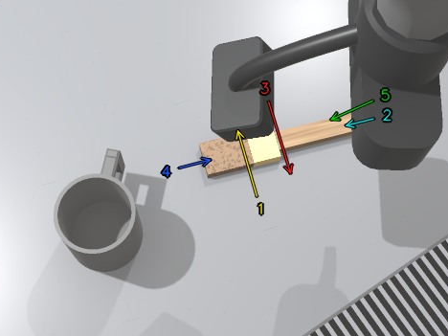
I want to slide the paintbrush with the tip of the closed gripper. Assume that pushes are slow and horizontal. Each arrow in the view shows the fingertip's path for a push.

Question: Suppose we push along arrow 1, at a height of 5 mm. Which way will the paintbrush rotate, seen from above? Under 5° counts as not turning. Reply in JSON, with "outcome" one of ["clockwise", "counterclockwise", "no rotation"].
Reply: {"outcome": "clockwise"}
